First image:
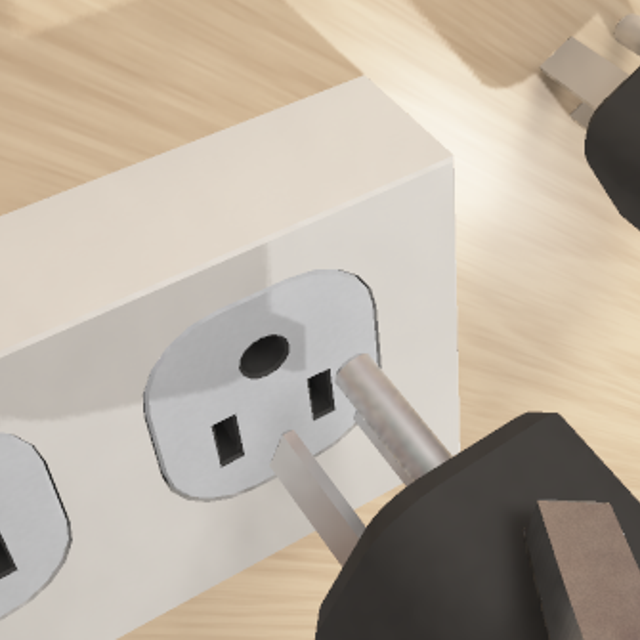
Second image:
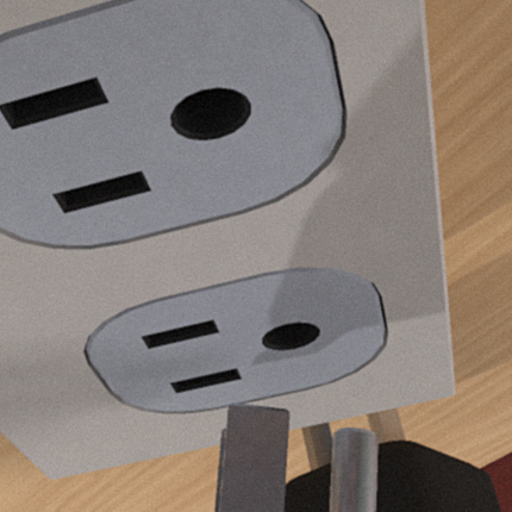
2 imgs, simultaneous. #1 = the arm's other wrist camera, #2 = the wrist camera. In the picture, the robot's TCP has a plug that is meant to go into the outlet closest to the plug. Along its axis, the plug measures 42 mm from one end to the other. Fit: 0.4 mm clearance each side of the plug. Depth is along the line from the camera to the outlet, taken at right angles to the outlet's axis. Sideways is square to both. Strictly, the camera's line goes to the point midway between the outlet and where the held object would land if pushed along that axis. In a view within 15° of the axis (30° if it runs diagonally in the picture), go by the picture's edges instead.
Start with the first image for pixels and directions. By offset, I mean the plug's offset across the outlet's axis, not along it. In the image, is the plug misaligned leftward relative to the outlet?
No

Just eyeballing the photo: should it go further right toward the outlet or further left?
It should go further left.

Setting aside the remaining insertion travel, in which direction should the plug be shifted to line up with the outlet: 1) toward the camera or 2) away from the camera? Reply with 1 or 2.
2

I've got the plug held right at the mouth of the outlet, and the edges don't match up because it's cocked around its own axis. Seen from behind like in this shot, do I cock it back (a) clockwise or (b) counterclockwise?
b

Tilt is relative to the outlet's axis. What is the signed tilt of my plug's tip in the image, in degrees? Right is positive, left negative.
-3°

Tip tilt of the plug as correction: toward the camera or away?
As correction, the tip should be tilted 17° away from the camera.

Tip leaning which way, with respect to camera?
Toward the camera.
